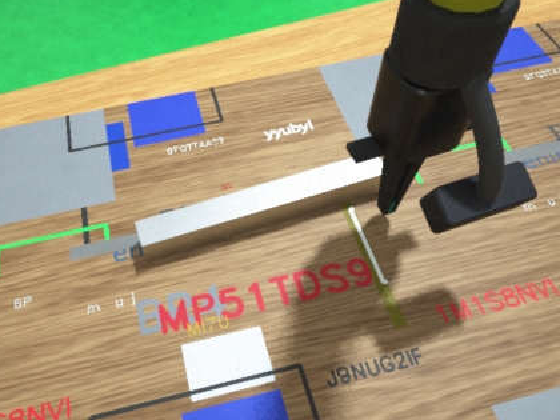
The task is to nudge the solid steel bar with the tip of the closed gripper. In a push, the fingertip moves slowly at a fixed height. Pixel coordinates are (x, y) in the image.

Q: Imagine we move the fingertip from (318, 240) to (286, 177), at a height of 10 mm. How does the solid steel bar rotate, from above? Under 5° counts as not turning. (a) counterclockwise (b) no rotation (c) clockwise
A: a
